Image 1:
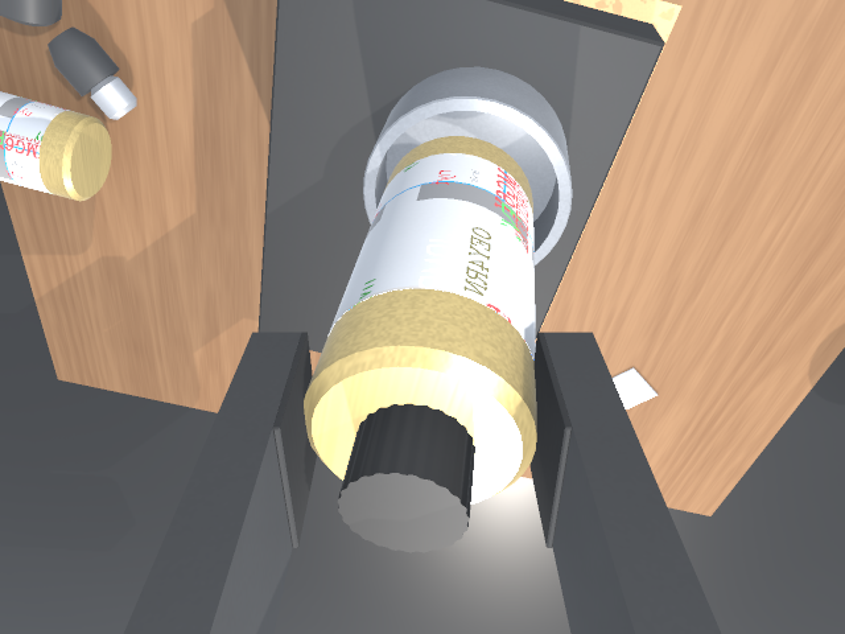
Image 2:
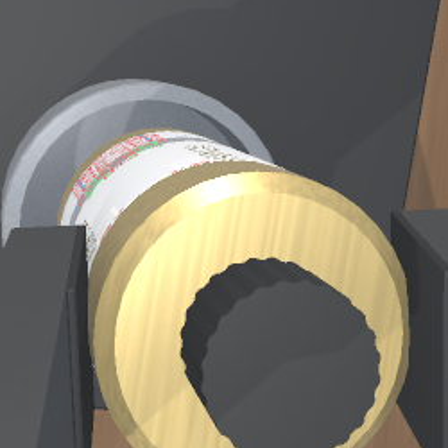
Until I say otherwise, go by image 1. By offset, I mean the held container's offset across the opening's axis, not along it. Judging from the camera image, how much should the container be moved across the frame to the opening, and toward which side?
2 mm toward the right
